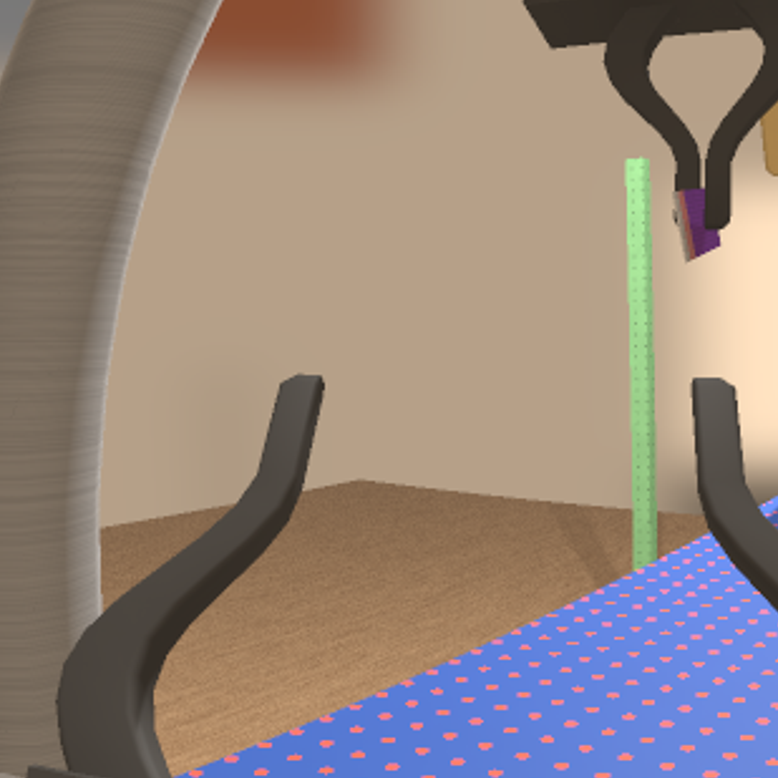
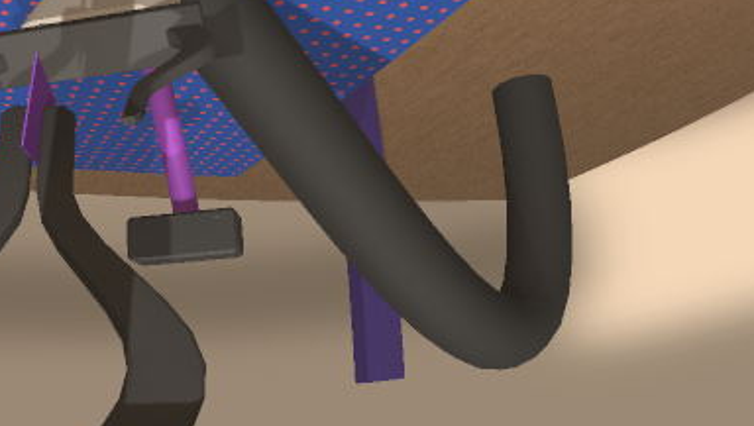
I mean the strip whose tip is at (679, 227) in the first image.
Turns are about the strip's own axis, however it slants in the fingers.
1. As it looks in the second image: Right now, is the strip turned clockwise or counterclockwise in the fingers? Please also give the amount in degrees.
Clockwise, 7.2°

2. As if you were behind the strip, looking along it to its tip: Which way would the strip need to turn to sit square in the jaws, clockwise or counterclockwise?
Counterclockwise

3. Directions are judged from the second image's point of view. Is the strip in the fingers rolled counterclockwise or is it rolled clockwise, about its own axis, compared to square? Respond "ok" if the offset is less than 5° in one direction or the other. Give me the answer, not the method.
Clockwise

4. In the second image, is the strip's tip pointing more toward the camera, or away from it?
Away
